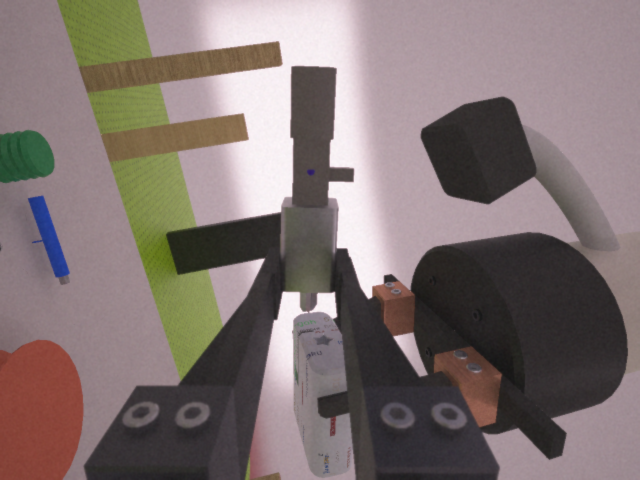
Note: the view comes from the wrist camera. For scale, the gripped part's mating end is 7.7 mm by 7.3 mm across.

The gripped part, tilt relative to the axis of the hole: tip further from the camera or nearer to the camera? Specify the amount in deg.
1 deg nearer
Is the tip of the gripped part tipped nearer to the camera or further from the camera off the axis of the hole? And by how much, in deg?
1 deg nearer
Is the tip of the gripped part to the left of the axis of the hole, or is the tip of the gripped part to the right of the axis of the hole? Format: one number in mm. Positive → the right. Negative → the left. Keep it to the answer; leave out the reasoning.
-7
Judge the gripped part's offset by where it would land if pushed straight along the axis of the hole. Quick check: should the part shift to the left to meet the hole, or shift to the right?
It should shift to the right.
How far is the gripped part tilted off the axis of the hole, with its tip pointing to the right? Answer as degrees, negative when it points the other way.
-1
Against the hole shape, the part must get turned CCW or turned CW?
CCW
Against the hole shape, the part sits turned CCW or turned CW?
CW
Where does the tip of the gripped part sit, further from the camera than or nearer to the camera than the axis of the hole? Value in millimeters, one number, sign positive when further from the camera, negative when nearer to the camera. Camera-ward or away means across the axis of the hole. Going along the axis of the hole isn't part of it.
4
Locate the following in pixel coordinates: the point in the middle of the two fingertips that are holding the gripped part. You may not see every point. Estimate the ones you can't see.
x=308, y=269
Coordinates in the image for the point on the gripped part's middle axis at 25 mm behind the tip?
x=308, y=253
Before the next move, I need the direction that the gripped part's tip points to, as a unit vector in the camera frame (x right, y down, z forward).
[-0.03, 0.96, 0.29]
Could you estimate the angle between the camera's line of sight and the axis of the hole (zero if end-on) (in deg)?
57
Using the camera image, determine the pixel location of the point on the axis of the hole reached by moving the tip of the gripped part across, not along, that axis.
x=323, y=315
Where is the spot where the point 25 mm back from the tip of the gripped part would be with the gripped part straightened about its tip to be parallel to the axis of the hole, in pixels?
x=307, y=253
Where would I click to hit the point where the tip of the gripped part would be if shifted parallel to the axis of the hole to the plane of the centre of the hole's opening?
x=307, y=333
